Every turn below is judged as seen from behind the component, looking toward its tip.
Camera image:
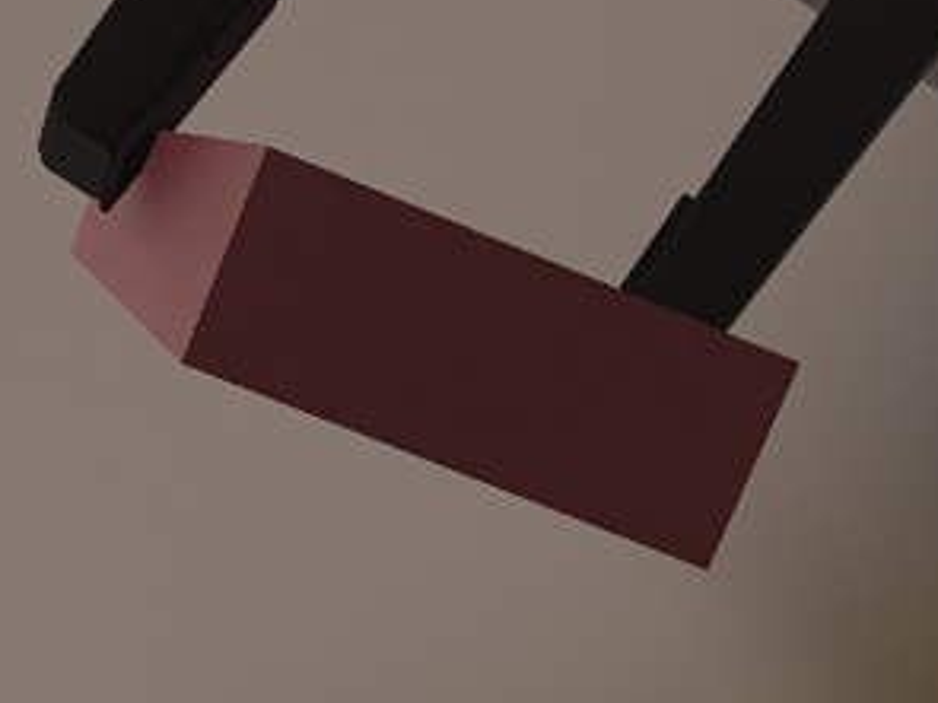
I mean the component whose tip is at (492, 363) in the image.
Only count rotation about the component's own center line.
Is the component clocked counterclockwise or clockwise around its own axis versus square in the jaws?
clockwise
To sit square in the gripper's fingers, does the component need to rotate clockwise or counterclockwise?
counterclockwise
